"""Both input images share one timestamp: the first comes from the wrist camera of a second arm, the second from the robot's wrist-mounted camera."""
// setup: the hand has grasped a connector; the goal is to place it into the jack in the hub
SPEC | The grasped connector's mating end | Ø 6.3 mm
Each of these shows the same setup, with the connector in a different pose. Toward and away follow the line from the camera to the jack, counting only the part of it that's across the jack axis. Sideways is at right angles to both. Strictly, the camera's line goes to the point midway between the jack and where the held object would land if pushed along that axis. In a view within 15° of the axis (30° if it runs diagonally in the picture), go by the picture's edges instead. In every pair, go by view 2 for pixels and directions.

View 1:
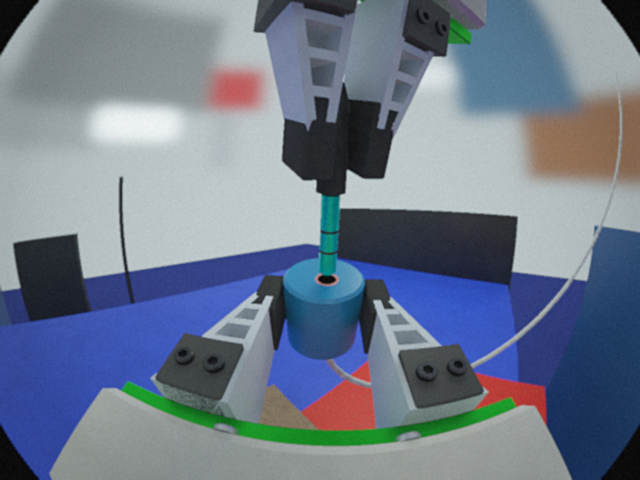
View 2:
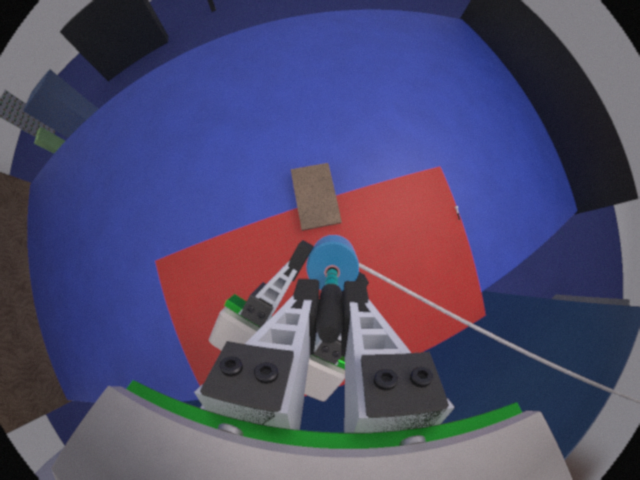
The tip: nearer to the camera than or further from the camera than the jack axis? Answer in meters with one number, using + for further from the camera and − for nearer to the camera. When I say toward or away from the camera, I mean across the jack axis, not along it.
0.0000
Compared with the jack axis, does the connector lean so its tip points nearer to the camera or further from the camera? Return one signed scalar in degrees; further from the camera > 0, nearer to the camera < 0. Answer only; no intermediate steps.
0
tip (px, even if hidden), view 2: (332, 273)
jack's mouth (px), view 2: (332, 272)
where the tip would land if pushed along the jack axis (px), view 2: (332, 272)
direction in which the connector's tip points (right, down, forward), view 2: [0.07, -0.15, 0.99]

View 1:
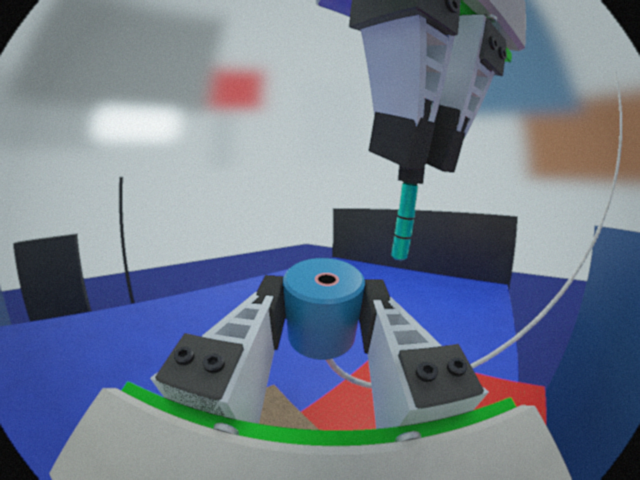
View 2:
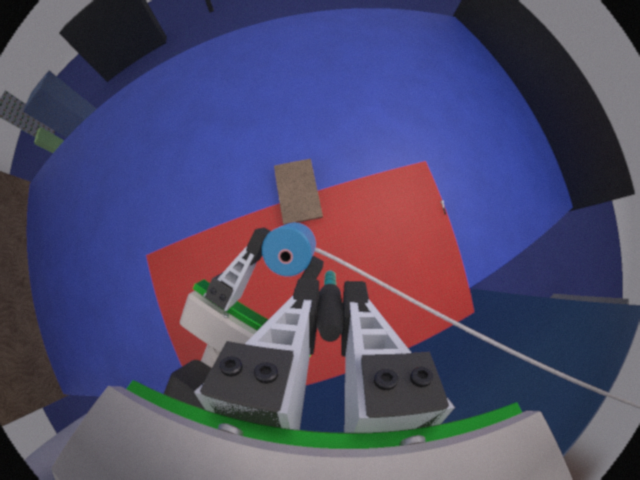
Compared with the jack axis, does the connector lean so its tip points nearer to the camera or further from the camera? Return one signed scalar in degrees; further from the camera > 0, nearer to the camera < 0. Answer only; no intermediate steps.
2
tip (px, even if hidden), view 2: (330, 275)
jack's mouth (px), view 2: (285, 256)
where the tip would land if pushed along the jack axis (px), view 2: (330, 271)
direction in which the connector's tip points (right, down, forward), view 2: [0.04, -0.13, 0.99]

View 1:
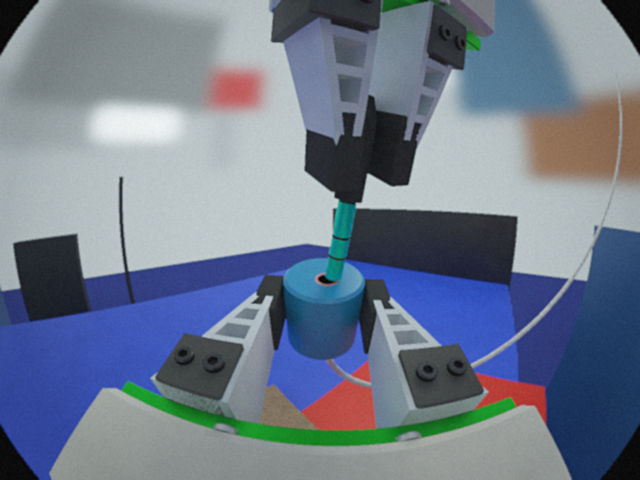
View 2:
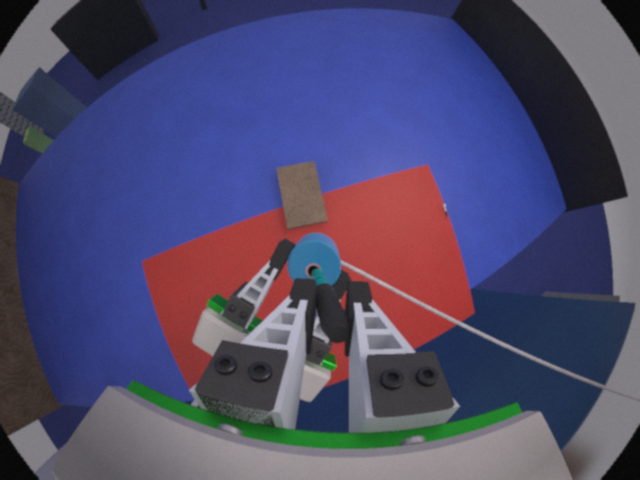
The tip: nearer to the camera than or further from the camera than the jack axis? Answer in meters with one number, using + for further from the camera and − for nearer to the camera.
0.0008
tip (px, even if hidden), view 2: (317, 273)
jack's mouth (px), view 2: (313, 271)
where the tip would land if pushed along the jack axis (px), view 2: (317, 272)
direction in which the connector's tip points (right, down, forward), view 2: [-0.11, -0.16, 0.98]

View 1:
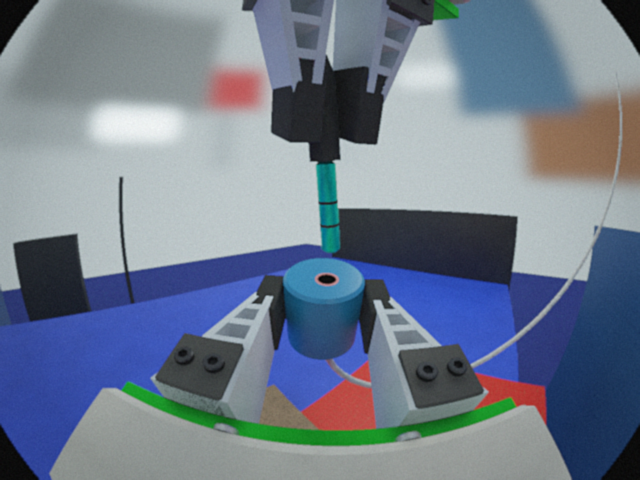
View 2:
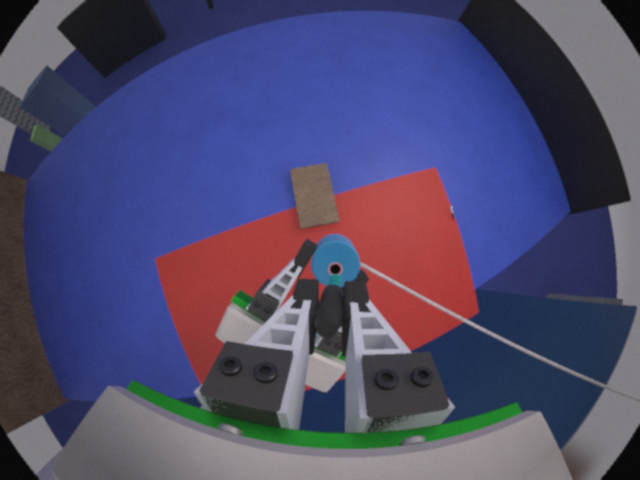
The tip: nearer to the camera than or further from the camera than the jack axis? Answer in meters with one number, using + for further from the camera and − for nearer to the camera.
0.0019
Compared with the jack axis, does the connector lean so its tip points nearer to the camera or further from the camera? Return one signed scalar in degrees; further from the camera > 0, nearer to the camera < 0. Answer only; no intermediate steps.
5
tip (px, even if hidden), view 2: (335, 278)
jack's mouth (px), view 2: (335, 269)
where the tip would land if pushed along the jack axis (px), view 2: (335, 272)
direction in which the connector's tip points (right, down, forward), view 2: [0.11, -0.07, 0.99]
